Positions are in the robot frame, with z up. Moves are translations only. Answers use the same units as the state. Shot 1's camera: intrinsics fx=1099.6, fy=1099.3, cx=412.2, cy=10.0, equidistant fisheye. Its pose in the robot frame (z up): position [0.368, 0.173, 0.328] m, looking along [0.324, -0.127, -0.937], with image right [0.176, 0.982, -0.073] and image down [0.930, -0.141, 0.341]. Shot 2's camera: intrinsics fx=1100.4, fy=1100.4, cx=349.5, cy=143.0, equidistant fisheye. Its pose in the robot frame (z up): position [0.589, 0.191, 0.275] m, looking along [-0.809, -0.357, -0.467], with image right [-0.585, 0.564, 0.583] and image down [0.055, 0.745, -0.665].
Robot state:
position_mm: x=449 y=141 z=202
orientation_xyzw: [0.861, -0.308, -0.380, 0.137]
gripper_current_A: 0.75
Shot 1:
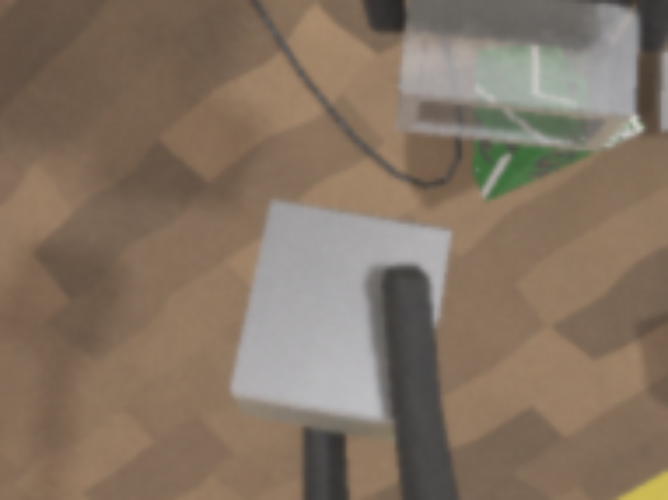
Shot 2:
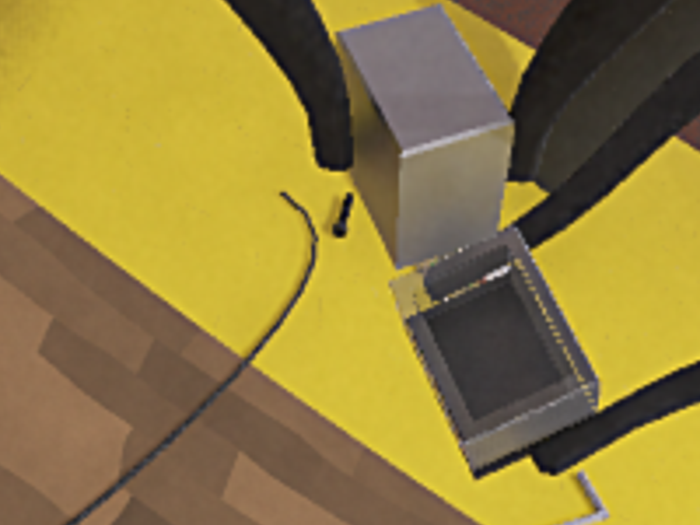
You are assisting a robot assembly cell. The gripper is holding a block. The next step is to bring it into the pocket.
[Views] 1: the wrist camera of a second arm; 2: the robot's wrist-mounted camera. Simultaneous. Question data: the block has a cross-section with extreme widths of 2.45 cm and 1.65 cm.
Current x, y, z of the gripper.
x=449 y=141 z=202
